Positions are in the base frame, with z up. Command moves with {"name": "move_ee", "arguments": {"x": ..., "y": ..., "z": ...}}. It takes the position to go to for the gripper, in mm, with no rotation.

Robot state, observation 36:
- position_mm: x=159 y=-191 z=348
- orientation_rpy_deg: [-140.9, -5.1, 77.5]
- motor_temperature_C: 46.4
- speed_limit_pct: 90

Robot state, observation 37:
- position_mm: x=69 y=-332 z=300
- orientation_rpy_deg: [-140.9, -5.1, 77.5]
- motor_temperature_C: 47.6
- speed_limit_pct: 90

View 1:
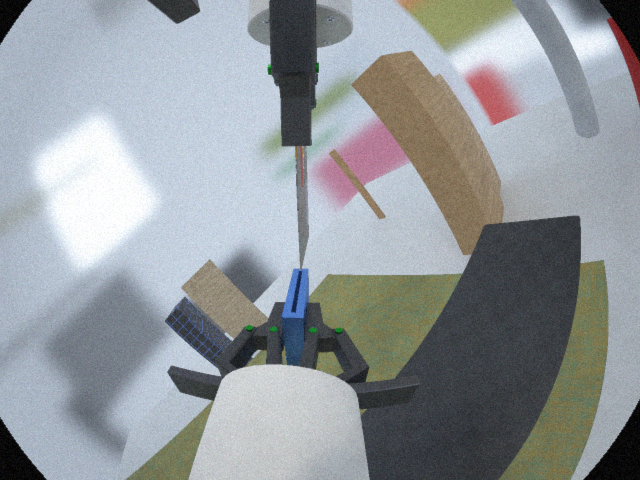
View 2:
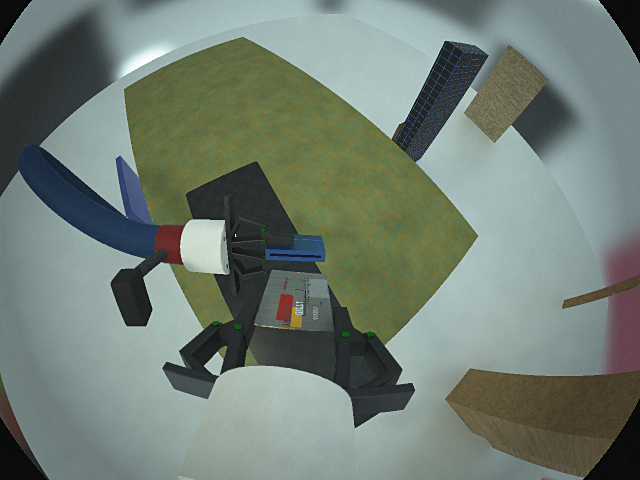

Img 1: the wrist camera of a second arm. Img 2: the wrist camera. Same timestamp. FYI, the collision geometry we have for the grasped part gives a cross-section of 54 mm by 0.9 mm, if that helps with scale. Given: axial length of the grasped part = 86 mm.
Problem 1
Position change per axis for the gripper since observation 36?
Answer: x=-90 y=-141 z=-48

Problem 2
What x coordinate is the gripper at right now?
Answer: 69 mm
